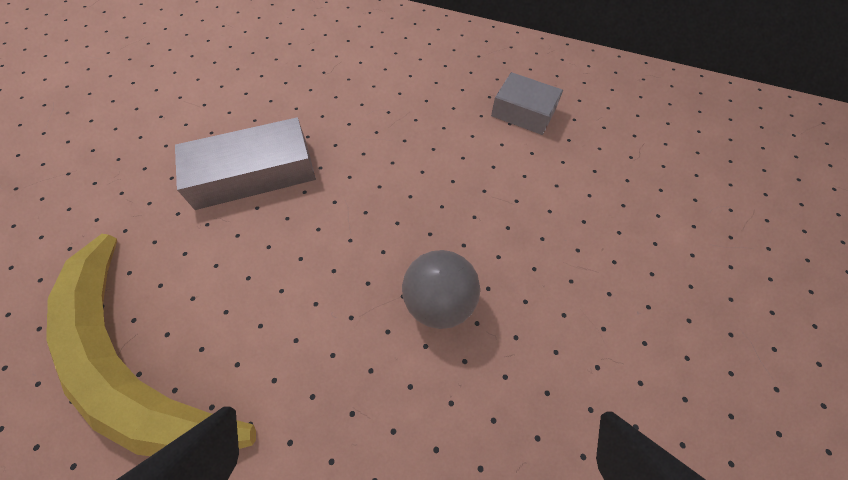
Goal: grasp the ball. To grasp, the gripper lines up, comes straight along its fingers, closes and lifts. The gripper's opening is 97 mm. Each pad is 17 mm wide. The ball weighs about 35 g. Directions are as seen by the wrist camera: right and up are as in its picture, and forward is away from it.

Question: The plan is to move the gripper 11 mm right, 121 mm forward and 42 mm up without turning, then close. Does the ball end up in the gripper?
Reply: No

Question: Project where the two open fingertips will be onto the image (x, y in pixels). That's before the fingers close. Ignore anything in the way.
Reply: (355, 256) and (525, 259)

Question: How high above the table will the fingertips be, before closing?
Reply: 50 mm

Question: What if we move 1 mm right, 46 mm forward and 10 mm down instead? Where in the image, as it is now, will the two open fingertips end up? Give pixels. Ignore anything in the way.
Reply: (296, 400) and (549, 403)

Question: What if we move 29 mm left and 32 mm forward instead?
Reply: (198, 388) and (476, 392)

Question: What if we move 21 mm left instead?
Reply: (158, 432) and (519, 437)

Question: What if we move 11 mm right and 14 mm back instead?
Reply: (255, 462) and (671, 467)

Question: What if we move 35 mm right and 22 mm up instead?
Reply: (369, 350) and (729, 355)

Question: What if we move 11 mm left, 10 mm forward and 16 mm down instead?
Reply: (214, 470) and (546, 474)

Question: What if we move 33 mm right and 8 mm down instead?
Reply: (359, 461) and (719, 465)
